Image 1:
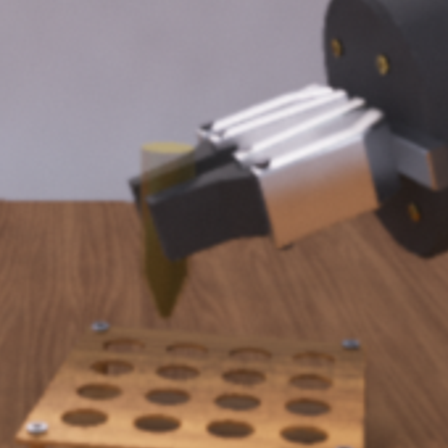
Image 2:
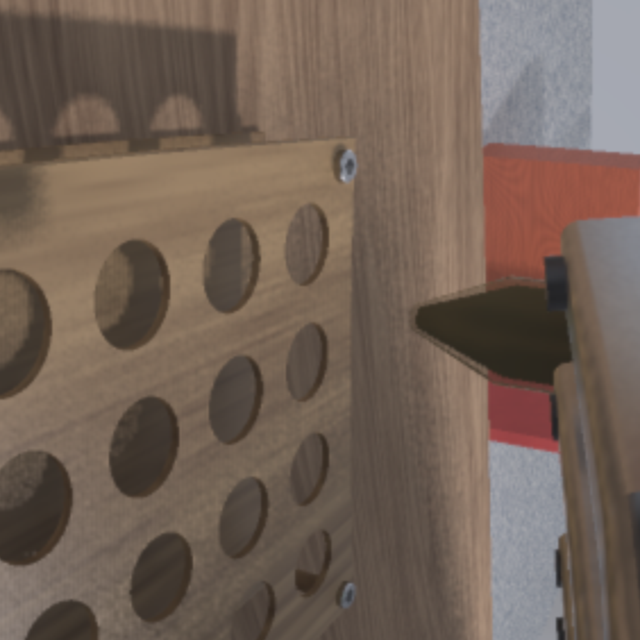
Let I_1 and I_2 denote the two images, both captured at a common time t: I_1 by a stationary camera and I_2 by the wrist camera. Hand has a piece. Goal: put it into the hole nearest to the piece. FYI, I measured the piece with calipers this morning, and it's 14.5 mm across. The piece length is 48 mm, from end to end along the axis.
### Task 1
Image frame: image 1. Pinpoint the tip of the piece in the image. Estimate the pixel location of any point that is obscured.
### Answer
x=165, y=318

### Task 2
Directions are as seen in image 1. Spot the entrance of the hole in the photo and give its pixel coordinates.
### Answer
x=157, y=423

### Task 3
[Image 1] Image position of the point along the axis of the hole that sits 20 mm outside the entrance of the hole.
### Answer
x=157, y=360

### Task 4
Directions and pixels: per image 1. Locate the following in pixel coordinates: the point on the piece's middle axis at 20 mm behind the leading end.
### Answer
x=166, y=250

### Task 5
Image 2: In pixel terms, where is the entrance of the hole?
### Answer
x=232, y=266

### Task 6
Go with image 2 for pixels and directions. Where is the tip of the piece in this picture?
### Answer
x=414, y=316

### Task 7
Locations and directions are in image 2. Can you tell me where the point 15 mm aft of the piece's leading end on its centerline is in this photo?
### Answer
x=519, y=332

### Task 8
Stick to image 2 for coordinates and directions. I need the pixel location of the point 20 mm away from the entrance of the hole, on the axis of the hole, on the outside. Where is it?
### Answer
x=343, y=282

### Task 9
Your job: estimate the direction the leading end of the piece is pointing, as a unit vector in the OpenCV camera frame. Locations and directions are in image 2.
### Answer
[-0.94, -0.11, 0.33]

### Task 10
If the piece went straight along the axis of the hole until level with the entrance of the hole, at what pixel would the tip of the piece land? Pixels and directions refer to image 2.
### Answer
x=227, y=286

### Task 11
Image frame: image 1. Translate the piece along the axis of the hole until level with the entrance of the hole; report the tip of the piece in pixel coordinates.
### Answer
x=163, y=420

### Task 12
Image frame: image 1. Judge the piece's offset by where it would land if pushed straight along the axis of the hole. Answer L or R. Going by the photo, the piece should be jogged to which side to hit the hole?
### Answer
L

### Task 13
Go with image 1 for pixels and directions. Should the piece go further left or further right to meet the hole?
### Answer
left

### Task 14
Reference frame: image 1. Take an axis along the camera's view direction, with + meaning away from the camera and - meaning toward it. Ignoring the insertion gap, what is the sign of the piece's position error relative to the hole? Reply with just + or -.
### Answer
+

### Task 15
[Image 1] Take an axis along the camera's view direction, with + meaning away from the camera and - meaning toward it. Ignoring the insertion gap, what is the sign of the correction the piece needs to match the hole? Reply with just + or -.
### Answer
-
